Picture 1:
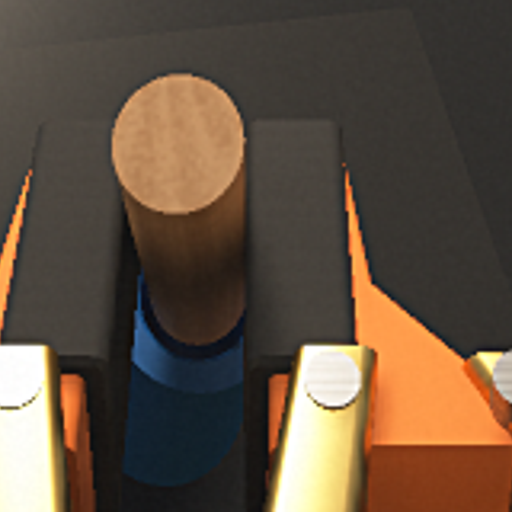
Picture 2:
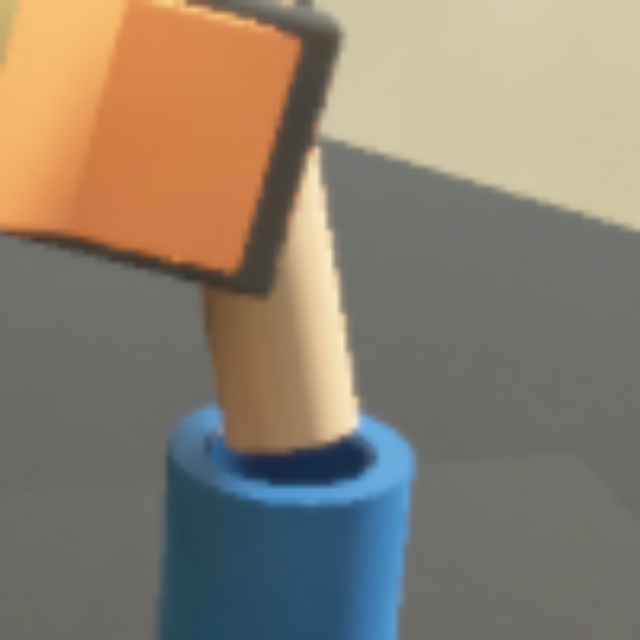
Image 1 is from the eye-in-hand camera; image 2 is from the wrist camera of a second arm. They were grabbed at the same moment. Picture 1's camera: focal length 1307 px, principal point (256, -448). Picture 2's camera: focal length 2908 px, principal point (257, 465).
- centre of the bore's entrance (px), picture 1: (197, 294)
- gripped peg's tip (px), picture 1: (198, 289)
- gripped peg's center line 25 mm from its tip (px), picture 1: (190, 230)
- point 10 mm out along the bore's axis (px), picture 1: (210, 253)
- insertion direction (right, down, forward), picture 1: [-0.17, 0.79, 0.59]
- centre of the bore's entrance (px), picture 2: (290, 449)
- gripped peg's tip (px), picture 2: (290, 431)
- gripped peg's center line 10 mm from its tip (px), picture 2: (272, 314)
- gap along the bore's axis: 1.7 mm
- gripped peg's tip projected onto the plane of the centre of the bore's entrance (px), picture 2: (289, 449)
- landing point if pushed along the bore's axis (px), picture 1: (196, 295)
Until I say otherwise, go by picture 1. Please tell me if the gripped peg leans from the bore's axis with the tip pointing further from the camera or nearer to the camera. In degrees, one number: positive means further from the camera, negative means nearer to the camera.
14.6
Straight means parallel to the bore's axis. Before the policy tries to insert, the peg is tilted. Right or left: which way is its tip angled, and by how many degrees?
Right, 5.9 degrees
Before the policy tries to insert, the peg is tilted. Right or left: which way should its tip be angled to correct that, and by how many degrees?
Left, 5.9 degrees
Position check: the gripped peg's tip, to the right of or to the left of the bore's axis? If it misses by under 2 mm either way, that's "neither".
neither
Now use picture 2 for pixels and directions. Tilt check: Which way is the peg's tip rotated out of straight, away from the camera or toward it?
The tip is rotated 8.4° toward the camera.
